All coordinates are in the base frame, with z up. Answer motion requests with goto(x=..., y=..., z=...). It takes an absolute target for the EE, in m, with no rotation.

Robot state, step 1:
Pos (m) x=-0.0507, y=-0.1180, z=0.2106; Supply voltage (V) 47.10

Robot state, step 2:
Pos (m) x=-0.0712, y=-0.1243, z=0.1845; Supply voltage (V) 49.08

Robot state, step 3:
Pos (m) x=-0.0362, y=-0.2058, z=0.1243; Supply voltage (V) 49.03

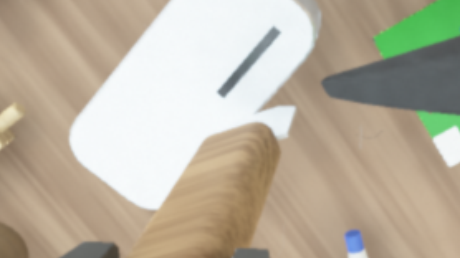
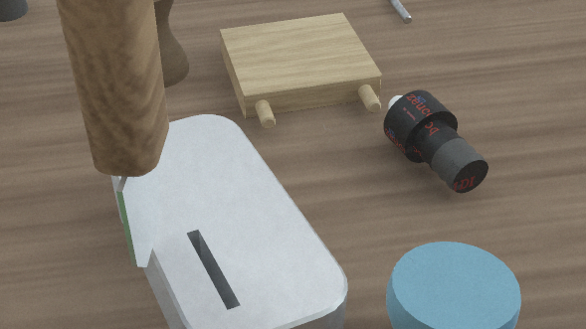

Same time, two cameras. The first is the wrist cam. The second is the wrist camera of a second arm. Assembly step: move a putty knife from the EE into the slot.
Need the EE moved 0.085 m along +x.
goto(x=0.0488, y=-0.2058, z=0.1243)
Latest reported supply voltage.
49.03 V
